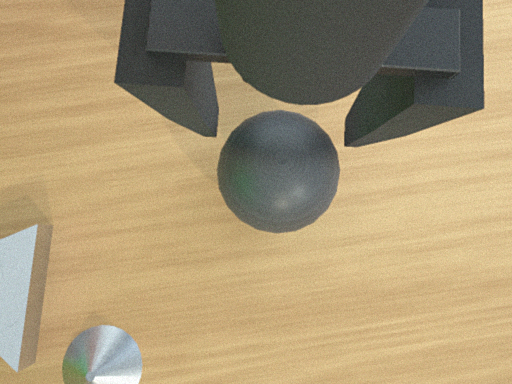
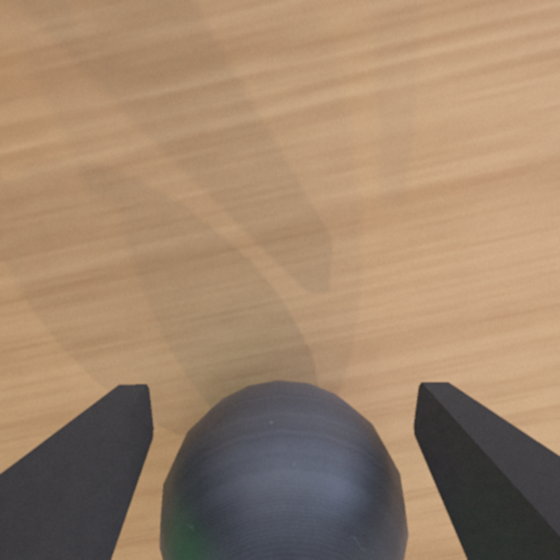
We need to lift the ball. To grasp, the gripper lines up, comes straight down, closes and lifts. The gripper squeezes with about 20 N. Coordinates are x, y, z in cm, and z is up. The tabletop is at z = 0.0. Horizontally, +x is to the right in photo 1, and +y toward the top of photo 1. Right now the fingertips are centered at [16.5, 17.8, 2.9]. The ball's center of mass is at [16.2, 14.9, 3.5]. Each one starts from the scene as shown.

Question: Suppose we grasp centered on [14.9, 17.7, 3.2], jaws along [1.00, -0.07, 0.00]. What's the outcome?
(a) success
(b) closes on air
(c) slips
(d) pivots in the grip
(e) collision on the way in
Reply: e

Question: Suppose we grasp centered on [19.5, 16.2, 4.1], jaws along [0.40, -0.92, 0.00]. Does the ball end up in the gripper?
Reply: No.

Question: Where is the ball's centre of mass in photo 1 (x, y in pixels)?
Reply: [277, 172]
